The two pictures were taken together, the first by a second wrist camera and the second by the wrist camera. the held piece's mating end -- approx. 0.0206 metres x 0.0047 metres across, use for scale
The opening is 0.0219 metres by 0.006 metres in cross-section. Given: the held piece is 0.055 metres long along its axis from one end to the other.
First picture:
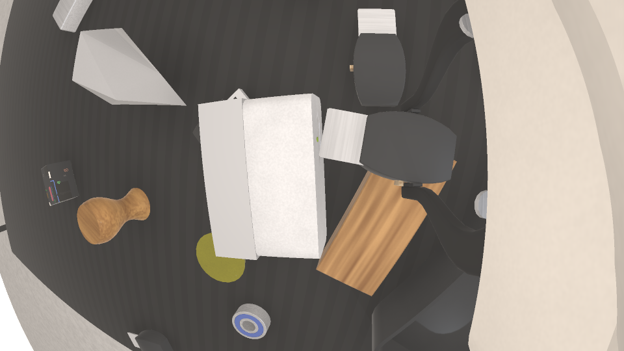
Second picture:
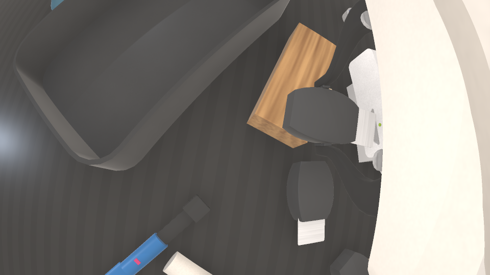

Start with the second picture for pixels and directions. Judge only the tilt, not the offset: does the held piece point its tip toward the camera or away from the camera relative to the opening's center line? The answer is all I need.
toward

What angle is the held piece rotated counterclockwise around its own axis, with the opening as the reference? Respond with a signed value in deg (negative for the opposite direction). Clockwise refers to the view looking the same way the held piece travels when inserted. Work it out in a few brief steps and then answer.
Across its tip, its midline runs from [370, 146] to [374, 115]
Matched to the opening, that would run from [372, 146] to [372, 116]
So it's rolled about 11° clockwise
=> -11

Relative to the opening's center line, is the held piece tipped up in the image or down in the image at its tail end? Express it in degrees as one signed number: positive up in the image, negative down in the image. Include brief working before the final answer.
Tip at [372, 130]
50 mm back along its center line: [297, 111]
If it were straight, that would be at [300, 130]
The difference has a component of 19.6 px up in the image
At about 2.01 px/mm, that's 19.6 / 2.01 = 9.8 mm
Its tail end leans asin(9.8 / 50) = 11° that way, so its tip points down in the image
=> 11

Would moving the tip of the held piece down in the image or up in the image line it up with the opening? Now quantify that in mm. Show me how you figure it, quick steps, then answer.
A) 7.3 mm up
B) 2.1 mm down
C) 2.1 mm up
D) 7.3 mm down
Tip at [372, 130], opening at [373, 127]
Gap along the axis ≈ 1.8 mm
Pushed straight in, it lands at [374, 130]
Its miss has a component of 3.5 px down in the image
Scale that way ≈ 1.67 px/mm
Offset = 3.5 / 1.67 = 2.1 mm
=> C
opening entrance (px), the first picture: [319, 138]
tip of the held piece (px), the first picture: [323, 132]
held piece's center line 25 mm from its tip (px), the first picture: [382, 144]
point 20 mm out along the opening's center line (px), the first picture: [367, 136]
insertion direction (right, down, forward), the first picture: [-0.98, 0.02, 0.19]
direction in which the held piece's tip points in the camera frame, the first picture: [-0.98, -0.19, 0.07]
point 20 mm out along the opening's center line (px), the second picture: [349, 126]
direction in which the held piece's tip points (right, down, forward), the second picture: [0.98, 0.19, 0.09]
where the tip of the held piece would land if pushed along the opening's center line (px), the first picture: [318, 133]
